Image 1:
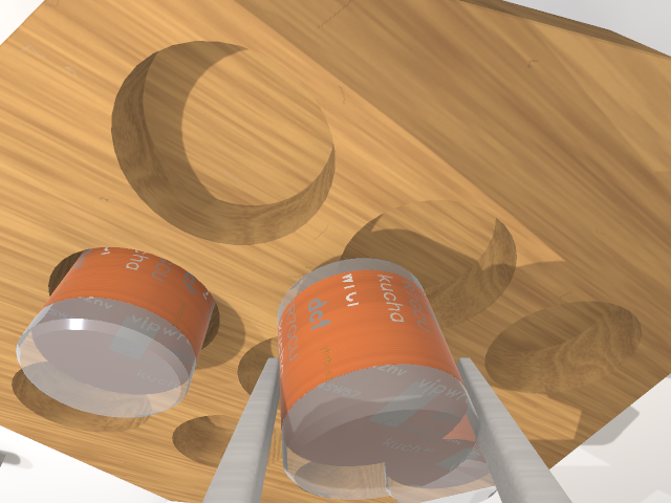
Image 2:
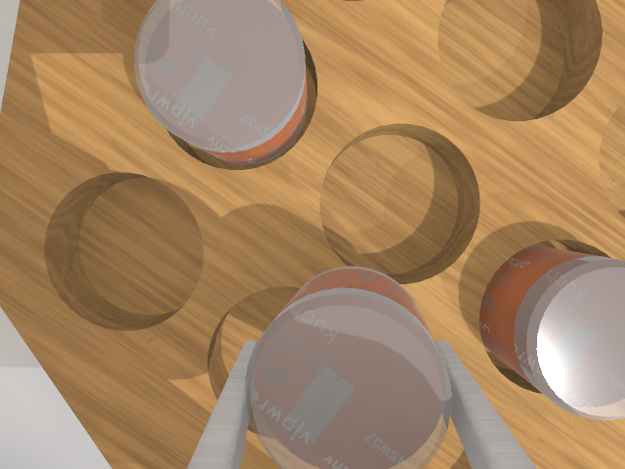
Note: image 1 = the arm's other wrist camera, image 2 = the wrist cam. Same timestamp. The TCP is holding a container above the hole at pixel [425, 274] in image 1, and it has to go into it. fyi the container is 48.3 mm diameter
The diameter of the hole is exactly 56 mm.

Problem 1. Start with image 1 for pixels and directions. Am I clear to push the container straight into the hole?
No. Tilt the container's tail end 8° left, pivoting on its leading end. Move the container 2.51 cm right and 0.77 cm toward the camera. Then guide it straight in.
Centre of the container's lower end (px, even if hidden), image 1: (351, 310)
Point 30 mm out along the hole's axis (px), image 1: (444, 352)
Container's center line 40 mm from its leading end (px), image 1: (377, 426)
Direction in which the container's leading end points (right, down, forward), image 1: [-0.13, -0.63, 0.77]
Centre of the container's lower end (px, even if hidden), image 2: (352, 334)
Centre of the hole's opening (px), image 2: (285, 364)
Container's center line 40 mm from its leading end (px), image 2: (346, 384)
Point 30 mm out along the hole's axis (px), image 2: (278, 404)
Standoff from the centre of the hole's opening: 0.44 cm
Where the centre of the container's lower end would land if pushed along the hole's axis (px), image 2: (351, 331)
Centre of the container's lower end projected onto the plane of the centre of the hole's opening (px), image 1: (351, 301)
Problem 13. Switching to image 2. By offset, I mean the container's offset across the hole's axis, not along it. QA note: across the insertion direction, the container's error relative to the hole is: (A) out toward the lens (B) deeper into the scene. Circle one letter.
A
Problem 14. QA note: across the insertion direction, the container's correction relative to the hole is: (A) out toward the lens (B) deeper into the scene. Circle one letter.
B
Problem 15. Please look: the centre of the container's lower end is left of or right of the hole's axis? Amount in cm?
Right, 2.38 cm
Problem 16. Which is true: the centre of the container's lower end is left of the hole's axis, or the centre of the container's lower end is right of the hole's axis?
Right
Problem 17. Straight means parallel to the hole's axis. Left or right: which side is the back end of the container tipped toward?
Left
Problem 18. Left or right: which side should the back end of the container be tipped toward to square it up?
Right
